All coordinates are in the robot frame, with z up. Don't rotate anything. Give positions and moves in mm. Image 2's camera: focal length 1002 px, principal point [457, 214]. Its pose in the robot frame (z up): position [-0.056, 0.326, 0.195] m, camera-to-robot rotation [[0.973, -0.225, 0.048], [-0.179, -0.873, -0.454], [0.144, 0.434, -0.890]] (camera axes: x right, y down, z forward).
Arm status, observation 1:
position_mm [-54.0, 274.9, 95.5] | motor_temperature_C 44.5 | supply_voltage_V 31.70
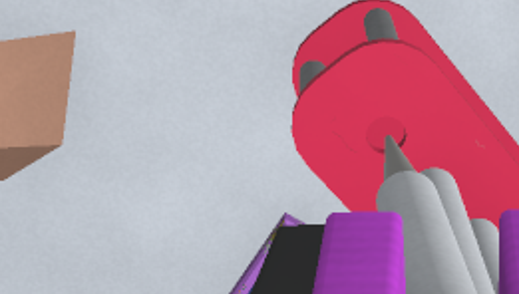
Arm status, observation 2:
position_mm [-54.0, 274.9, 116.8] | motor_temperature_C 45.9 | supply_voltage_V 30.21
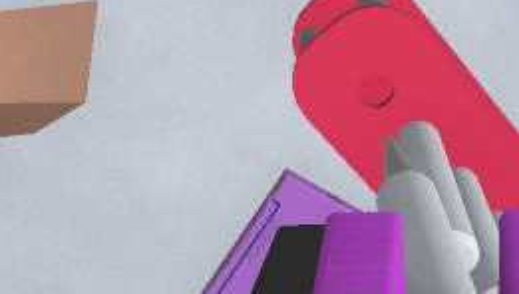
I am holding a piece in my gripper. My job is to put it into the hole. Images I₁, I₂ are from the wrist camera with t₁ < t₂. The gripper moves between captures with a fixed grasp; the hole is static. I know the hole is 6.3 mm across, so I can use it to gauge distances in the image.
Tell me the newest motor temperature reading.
45.9 C

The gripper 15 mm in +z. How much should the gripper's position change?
[0.0, 0.0, 15.0]

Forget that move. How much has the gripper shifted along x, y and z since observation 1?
[0.0, 0.0, 21.3]
